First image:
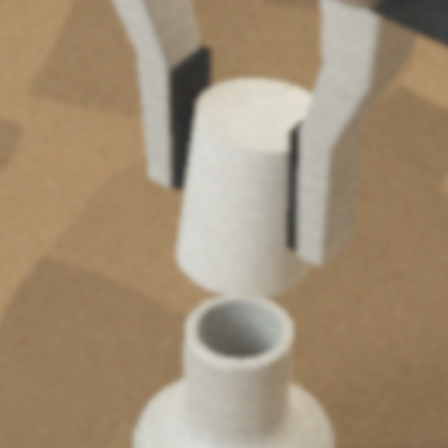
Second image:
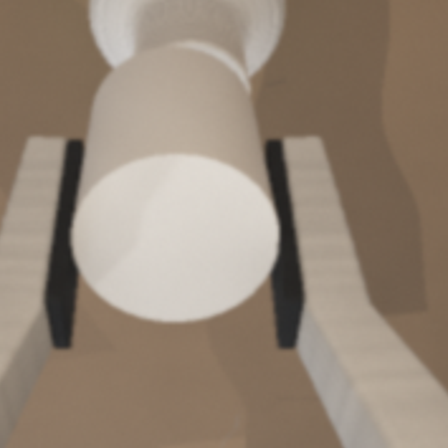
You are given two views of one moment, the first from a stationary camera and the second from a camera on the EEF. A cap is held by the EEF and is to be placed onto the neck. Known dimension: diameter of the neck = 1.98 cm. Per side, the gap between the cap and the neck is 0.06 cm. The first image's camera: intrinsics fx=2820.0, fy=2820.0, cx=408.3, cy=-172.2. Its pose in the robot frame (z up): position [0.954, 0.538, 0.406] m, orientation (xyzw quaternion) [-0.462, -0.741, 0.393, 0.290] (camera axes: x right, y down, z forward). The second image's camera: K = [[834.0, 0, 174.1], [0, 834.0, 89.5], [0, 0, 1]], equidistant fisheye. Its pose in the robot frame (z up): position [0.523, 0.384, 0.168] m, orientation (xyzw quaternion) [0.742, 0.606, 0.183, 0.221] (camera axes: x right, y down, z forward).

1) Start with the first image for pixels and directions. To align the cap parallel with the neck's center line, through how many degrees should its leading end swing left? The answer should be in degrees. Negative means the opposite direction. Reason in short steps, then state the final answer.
Leading end at (242, 260)
30 mm back along its center line: (263, 121)
If it were straight, that would be at (248, 130)
The difference has a component of 14.8 px right
At about 5.63 px/mm, that's 14.8 / 5.63 = 2.6 mm
Its rear end leans asin(2.6 / 30) = 5° that way, so its leading end points left
Final answer: -5
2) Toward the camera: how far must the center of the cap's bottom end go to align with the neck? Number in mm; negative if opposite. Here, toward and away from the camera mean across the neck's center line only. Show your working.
The first image: leading end at (242, 260), neck at (239, 329)
The second image: leading end at (172, 120), neck at (190, 95)
Let g be the gap along the axis, d the offset away from the first image's camera, and s the offset to the right in the first image
s ≈ -0.1 mm
In the first image it looks 12.4 mm out along the axis: 0.75 g + 0.67 d = 12.4
In the second image it looks 3.6 mm out along the axis: 0.55 g - 0.69 d - 0.47 s = 3.6
Solving: g = 12.3 mm, d = 4.7 mm
Final answer: 4.7
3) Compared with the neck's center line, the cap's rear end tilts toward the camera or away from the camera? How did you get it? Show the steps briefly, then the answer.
If it were straight, the cap would be seen about 50° from end-on
It's seen about 56° from end-on
Its rear end leans 56 - 50 = 6° away from the camera, so its leading end points toward the camera
Final answer: Away
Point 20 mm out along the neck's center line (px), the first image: (243, 245)
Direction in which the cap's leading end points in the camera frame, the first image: [-0.15, 0.89, 0.43]
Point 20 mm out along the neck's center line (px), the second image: (193, 172)
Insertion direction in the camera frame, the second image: [0.00, -0.55, 0.84]
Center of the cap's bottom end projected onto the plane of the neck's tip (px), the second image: (172, 76)
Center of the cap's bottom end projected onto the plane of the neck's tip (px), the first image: (240, 311)
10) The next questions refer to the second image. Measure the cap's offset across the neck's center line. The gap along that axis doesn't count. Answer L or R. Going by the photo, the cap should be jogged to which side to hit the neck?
R
